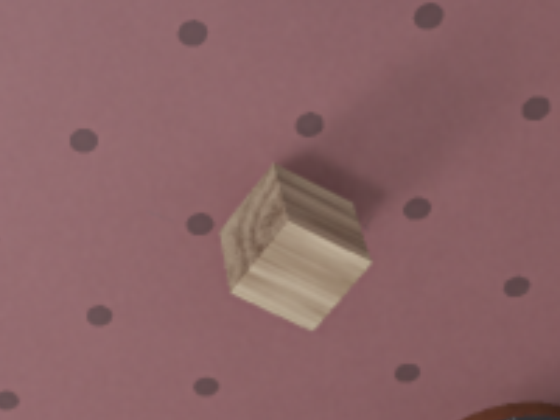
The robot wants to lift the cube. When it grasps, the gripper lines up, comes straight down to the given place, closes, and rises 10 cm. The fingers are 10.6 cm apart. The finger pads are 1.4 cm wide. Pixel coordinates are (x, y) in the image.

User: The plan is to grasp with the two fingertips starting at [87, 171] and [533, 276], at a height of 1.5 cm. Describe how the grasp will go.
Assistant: It's held firmly, and lifts cleanly.
